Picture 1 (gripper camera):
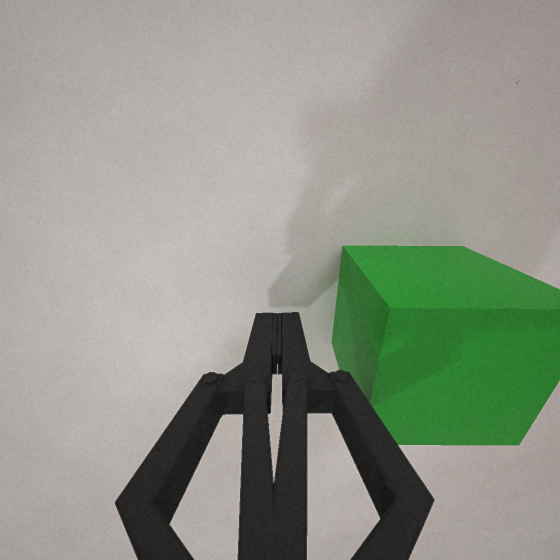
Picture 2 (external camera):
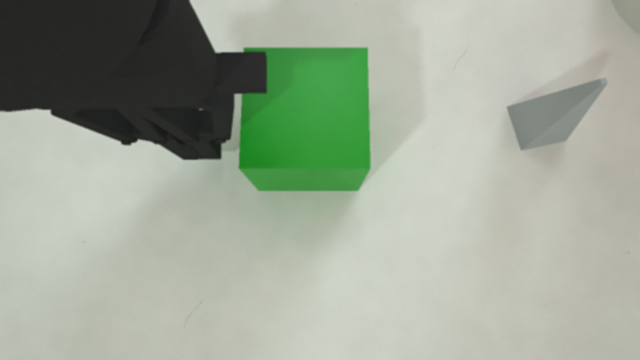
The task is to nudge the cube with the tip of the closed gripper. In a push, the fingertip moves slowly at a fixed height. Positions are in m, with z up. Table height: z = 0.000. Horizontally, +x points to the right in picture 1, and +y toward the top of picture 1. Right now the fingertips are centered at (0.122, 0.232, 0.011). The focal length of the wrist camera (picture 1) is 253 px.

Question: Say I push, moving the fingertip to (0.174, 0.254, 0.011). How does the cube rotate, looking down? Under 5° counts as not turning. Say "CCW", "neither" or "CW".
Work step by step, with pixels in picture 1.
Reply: The push goes from (277, 321) to (385, 282).
In picture 1, it goes mostly right.
The center of mass is at (418, 332). Projected to the push's height, it's at (400, 309).
The push's line passes above the center of mass.
Pushing right, above the center of mass, turns it clockwise.
Answer: CW
